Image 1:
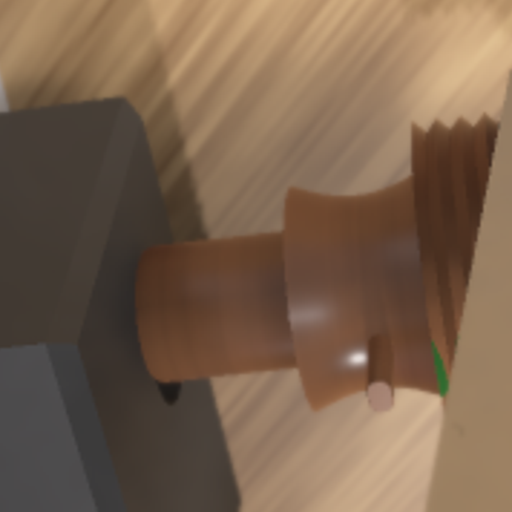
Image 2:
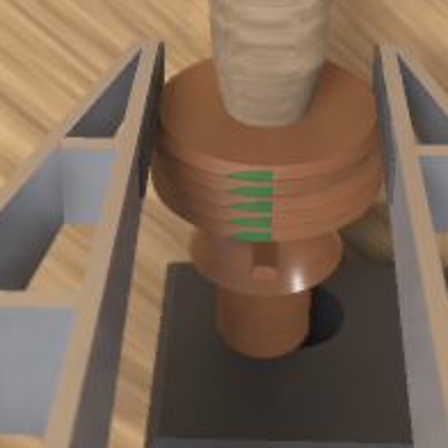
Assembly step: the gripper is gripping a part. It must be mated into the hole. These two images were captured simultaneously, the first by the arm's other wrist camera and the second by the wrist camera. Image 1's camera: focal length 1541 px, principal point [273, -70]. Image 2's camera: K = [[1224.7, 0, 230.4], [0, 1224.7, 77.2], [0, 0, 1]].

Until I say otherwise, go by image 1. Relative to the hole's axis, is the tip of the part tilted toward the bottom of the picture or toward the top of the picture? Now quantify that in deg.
0°
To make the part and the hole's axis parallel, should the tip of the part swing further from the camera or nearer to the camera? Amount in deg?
0°
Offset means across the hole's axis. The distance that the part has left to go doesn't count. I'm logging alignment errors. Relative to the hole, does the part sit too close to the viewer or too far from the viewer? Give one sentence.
It sits too close to the viewer.
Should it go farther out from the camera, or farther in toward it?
Farther out from the camera, 5.5 mm.
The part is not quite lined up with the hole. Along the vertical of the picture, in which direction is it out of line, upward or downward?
Upward
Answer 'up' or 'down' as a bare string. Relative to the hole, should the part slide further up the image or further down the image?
down
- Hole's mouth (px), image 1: [165, 329]
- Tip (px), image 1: [152, 314]
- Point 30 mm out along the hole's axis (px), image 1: [459, 296]
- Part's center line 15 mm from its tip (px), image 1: [301, 297]
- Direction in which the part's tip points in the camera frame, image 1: [-0.98, 0.14, 0.14]
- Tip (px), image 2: [263, 327]
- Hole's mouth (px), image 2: [294, 313]
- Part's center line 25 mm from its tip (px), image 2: [266, 187]
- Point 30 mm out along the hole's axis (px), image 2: [300, 144]
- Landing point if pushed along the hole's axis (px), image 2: [263, 328]
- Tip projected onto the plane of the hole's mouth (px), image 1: [150, 314]
